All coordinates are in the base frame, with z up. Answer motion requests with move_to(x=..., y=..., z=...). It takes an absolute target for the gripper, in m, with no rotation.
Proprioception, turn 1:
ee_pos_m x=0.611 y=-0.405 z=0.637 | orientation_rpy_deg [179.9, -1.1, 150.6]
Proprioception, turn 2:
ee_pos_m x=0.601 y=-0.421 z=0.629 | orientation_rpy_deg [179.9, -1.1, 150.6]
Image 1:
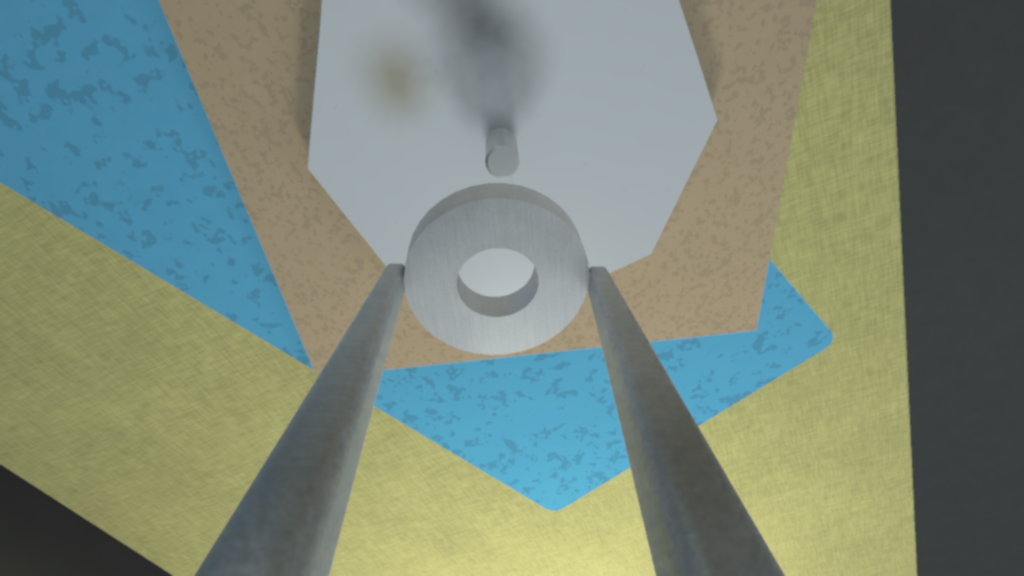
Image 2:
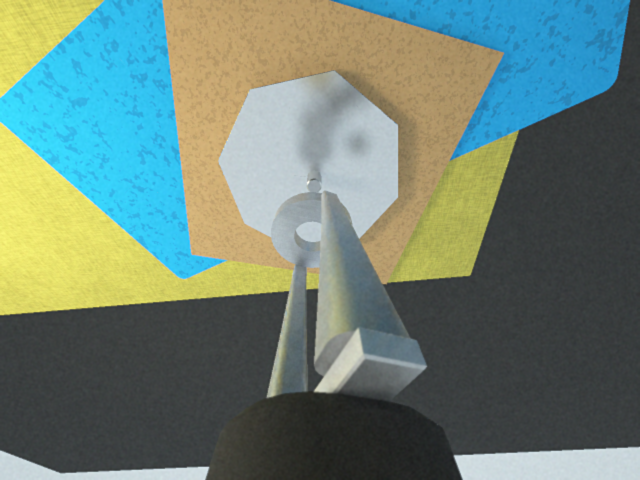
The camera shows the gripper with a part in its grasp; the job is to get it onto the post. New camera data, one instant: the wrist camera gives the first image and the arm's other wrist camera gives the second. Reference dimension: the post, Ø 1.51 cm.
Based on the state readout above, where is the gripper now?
x=0.601 y=-0.421 z=0.629

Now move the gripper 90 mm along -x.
move_to(x=0.511, y=-0.421, z=0.629)

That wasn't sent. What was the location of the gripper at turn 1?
x=0.611 y=-0.405 z=0.637
